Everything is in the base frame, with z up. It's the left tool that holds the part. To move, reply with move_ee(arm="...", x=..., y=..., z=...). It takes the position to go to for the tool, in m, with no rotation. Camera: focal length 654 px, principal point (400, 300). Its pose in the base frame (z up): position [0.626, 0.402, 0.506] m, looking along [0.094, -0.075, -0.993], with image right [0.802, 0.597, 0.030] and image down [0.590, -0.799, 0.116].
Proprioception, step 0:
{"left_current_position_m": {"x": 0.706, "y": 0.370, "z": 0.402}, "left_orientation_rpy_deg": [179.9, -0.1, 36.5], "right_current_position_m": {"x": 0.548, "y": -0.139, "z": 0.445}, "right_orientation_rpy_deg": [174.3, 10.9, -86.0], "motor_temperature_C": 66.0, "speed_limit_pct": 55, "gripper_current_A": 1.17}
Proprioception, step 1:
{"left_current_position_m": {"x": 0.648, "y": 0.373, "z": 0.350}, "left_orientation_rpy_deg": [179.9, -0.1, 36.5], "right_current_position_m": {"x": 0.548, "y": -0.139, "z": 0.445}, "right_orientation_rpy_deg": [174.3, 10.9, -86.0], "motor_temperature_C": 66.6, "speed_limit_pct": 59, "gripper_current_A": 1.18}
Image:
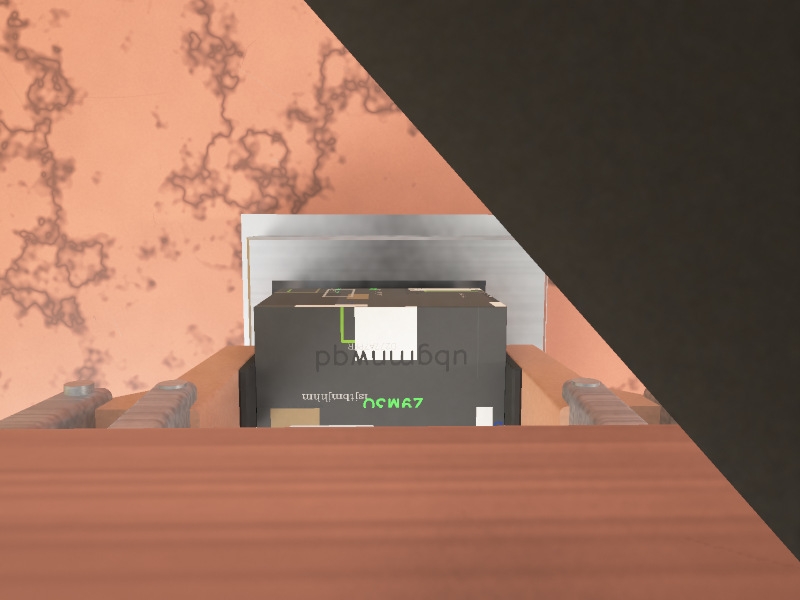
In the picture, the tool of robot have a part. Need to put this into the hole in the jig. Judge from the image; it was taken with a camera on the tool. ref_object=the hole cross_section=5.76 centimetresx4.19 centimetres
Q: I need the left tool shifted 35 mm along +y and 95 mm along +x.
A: move_ee(arm="left", x=0.743, y=0.408, z=0.350)

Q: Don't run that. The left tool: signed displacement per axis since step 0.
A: {"x": -0.058, "y": 0.003, "z": -0.052}
